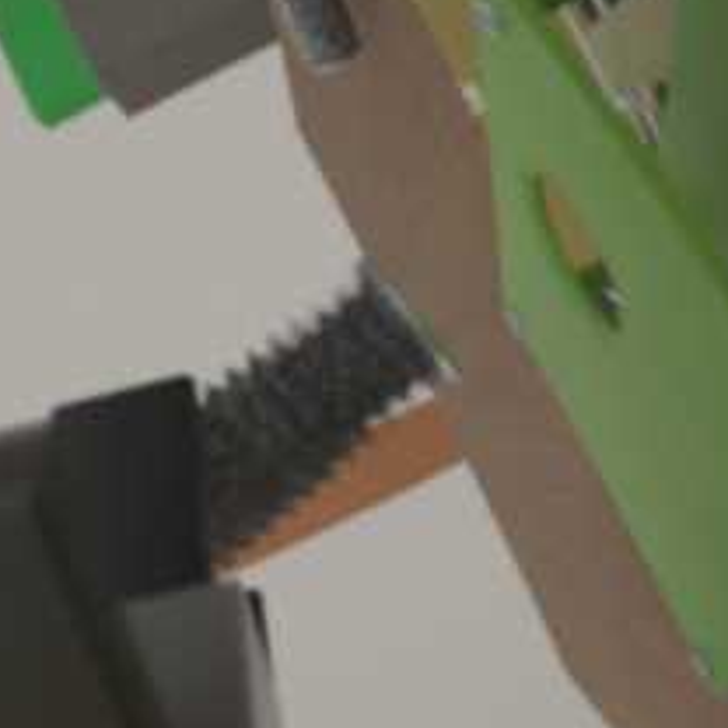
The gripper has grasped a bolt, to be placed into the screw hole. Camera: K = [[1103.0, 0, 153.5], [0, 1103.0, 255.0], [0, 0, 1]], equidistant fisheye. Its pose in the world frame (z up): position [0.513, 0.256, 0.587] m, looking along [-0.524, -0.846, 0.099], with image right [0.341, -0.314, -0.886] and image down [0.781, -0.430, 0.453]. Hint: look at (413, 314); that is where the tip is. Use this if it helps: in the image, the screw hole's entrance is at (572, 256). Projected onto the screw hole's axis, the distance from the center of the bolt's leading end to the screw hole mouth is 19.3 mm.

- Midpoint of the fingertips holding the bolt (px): (161, 510)
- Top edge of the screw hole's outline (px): (530, 177)
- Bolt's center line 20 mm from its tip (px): (285, 421)
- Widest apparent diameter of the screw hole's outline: 177 px
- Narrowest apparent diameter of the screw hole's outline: 42 px
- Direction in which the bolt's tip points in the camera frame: [0.76, -0.64, -0.09]
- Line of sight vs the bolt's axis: 87°
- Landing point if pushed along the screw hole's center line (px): (552, 242)
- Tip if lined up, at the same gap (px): (427, 332)
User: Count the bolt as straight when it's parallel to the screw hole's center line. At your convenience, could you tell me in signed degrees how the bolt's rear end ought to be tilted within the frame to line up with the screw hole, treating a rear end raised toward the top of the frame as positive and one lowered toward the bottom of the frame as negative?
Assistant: +13°
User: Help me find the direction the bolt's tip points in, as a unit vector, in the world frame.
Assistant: [-0.20, 0.12, -0.97]
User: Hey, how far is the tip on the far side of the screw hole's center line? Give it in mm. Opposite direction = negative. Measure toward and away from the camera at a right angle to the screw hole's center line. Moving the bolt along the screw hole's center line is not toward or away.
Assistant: 5.7
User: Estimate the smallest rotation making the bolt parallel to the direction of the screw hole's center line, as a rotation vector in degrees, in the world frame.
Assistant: [-7, -11, 0]
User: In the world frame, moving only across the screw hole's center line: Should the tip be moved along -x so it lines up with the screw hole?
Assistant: No
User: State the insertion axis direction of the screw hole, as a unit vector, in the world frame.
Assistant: [0.00, 0.00, -1.00]
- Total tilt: 13°
